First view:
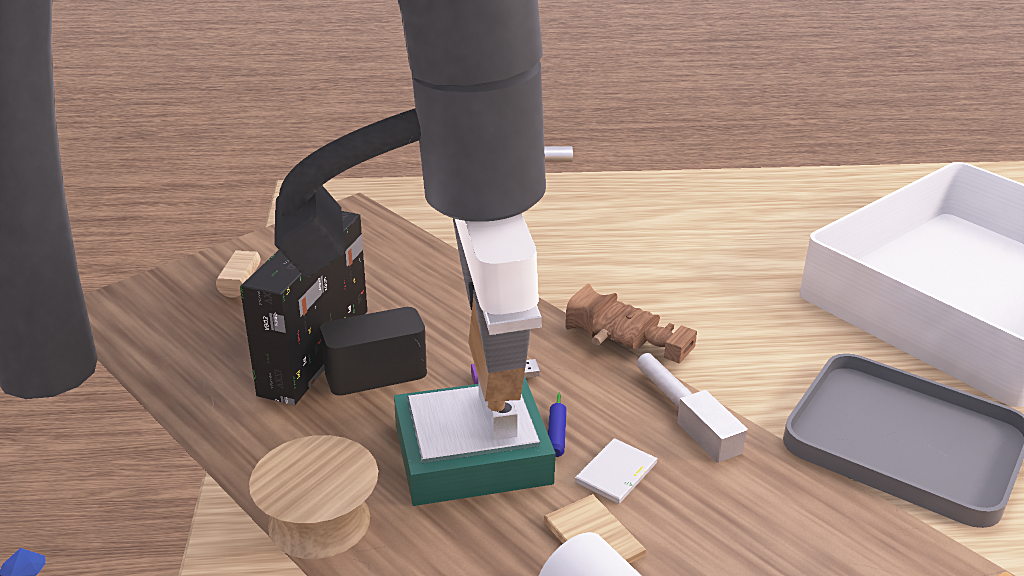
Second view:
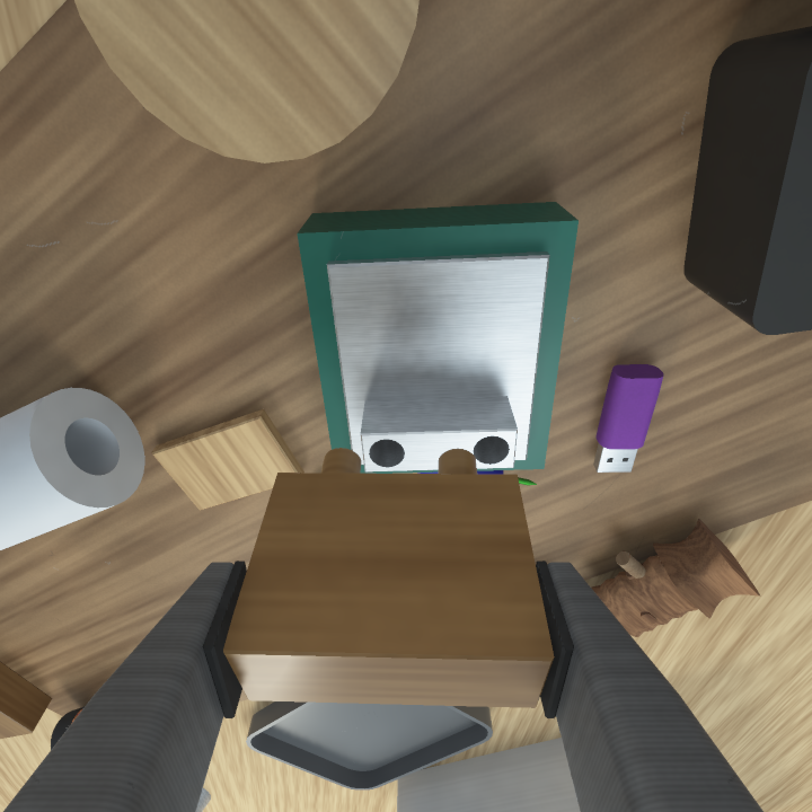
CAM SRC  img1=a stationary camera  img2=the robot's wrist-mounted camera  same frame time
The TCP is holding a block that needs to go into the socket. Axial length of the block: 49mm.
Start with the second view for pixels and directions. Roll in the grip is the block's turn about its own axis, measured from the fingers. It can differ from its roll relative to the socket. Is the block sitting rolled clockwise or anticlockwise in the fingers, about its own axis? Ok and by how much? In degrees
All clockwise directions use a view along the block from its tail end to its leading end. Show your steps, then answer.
Across its leading end, its midline runs from (325, 459) to (475, 460)
Square in the fingers, that would run from (325, 458) to (474, 461)
So it's rolled about 1° anticlockwise
Answer: Anticlockwise, 1 degree

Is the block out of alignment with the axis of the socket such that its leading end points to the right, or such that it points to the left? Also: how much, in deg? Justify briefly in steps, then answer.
Leading end at (399, 460)
30 mm back along its center line: (393, 574)
If it were straight, that would be at (396, 564)
The difference has a component of 3.8 px to the left
At about 5.38 px/mm, that's 3.8 / 5.38 = 0.7 mm
Its tail end leans asin(0.7 / 30) = 1° that way, so its leading end points to the right
Answer: Right, 1 degree

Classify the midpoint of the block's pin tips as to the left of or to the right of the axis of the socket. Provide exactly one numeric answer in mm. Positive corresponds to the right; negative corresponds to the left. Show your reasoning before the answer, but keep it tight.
Leading end at (399, 460), socket at (438, 452)
Gap along the axis ≈ 9.5 mm
Pushed straight in, it lands at (400, 435)
Its miss has a component of 38.0 px to the left
Scale that way ≈ 3.95 px/mm
Offset = 38.0 / 3.95 = 9.6 mm
Answer: -9.6

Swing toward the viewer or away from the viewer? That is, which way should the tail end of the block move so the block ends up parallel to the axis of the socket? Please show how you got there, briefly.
Leading end at (399, 460)
30 mm back along its center line: (393, 574)
If it were straight, that would be at (396, 564)
The difference has a component of 10.3 px away from the viewer
At about 3.55 px/mm, that's 10.3 / 3.55 = 2.9 mm
Its tail end leans asin(2.9 / 30) = 6° that way, so its leading end points toward the viewer
Answer: Toward

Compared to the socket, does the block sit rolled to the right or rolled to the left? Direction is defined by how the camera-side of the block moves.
Right

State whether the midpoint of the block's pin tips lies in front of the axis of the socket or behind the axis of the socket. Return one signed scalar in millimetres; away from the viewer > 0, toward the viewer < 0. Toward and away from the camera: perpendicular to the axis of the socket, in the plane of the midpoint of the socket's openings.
-5.5

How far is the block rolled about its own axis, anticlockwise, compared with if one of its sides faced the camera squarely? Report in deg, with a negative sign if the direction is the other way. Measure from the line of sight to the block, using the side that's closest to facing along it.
4
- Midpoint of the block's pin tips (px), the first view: (490, 389)
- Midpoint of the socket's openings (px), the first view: (497, 391)
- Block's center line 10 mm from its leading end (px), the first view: (492, 374)
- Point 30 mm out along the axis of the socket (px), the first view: (497, 345)
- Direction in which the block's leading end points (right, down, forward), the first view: [-0.11, 0.84, 0.53]
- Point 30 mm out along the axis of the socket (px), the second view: (446, 543)
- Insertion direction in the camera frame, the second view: [0.01, -0.54, 0.84]
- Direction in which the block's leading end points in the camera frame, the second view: [0.03, -0.62, 0.78]
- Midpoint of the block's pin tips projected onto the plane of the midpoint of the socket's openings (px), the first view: (490, 404)

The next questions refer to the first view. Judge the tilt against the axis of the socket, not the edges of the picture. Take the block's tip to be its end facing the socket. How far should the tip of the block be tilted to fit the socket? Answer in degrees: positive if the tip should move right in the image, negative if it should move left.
+6°

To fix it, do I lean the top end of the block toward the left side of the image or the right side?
Left side
